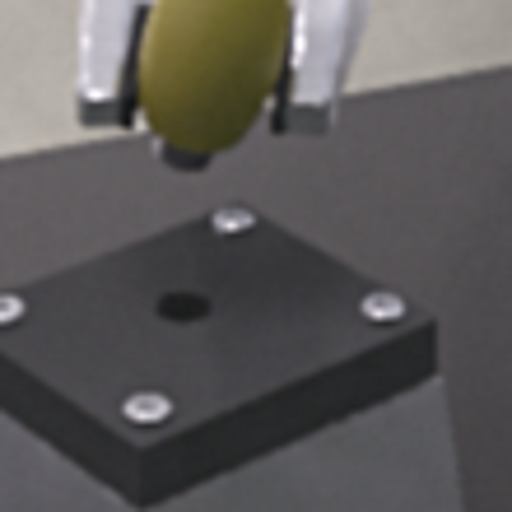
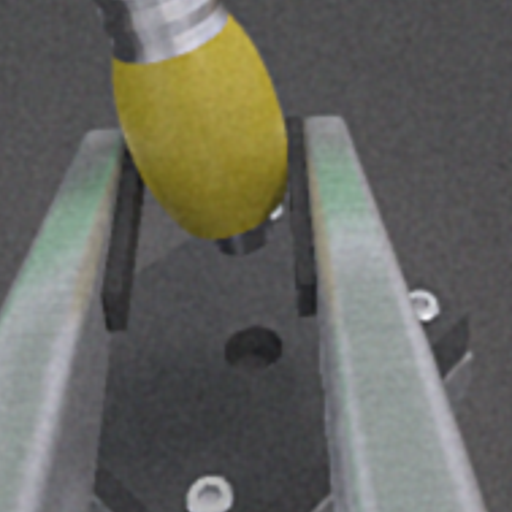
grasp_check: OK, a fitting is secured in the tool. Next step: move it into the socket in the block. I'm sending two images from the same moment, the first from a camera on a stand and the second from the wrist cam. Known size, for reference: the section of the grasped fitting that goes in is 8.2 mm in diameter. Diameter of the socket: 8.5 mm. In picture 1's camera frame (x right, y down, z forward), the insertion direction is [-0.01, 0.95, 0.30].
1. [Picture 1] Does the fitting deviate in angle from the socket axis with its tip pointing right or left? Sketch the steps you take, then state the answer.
Tip at (182, 156)
20 mm back along its center line: (216, 36)
If it were straight, that would be at (182, 25)
The difference has a component of 33.8 px right
At about 7.26 px/mm, that's 33.8 / 7.26 = 4.7 mm
Its tail end leans asin(4.7 / 20) = 14° that way, so its tip points left
So: Left

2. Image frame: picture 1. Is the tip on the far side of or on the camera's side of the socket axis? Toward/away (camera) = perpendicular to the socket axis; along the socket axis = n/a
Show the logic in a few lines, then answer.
Picture 1: tip at (182, 156), socket at (183, 307)
Picture 2: tip at (246, 236), socket at (253, 348)
Let g be the gap along the axis, d the offset away from picture 1's camera, and s the offset to the right in picture 1
s ≈ 0.0 mm
In picture 1 it looks 20.7 mm out along the axis: 0.87 g + 0.49 d = 20.7
In picture 2 it looks 14.1 mm out along the axis: 0.68 g - 0.73 d - 0.03 s = 14.1
Solving: g = 22.7 mm, d = 1.9 mm
So: Far side

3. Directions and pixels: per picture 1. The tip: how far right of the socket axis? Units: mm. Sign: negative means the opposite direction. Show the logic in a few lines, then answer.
Tip at (182, 156), socket at (183, 307)
Gap along the axis ≈ 22.7 mm
Pushed straight in, it lands at (183, 300)
Its miss has a component of 0.2 px left
Scale that way ≈ 7.05 px/mm
Offset = 0.2 / 7.05 = 0.0 mm
So: 0.0

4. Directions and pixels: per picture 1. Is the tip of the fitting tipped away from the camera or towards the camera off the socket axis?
Away
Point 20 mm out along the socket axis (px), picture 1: (183, 179)
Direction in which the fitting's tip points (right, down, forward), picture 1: [-0.24, 0.89, 0.39]
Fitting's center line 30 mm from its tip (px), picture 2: (174, 42)
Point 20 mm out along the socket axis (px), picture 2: (245, 242)
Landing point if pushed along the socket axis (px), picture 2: (254, 358)

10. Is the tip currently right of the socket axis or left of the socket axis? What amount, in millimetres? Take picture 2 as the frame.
Right, 0.1 mm

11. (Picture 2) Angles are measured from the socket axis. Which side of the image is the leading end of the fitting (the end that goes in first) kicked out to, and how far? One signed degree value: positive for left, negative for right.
-14°

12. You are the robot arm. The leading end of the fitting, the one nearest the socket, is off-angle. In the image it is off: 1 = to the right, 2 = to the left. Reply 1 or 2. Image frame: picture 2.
1
